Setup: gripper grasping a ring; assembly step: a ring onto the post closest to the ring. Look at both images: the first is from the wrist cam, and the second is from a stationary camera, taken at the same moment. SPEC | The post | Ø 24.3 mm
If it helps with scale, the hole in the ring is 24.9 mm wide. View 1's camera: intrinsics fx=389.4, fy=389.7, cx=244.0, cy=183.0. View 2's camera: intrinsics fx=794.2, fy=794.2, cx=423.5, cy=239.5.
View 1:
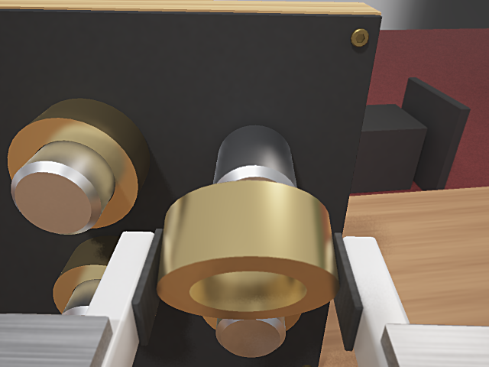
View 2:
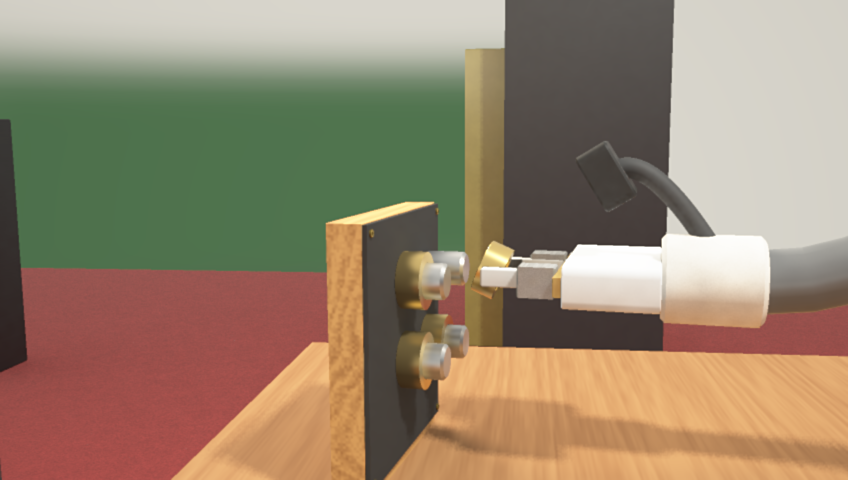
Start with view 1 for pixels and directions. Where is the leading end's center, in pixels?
(247, 226)

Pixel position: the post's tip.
(254, 208)

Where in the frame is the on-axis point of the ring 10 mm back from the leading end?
(247, 266)

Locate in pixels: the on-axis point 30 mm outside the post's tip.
(254, 294)

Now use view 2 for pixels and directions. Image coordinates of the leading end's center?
(482, 265)

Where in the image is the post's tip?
(466, 268)

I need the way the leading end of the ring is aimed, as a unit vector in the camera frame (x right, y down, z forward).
[-0.89, -0.42, 0.17]

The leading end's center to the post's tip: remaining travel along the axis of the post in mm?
12.3 mm

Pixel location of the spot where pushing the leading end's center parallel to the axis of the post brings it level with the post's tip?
(465, 264)

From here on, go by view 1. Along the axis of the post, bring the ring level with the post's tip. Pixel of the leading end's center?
(247, 197)

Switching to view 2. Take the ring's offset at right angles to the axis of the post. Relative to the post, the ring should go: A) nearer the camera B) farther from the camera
B

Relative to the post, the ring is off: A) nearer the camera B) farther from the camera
A

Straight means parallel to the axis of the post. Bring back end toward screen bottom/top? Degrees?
Toward screen top, 23°

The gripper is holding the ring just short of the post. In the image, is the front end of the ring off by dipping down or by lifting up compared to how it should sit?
up

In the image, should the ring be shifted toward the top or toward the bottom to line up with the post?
Toward the bottom

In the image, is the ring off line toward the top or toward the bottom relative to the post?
Toward the top

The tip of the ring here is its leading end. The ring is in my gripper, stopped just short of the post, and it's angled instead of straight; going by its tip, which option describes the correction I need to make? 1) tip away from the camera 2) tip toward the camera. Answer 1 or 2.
1
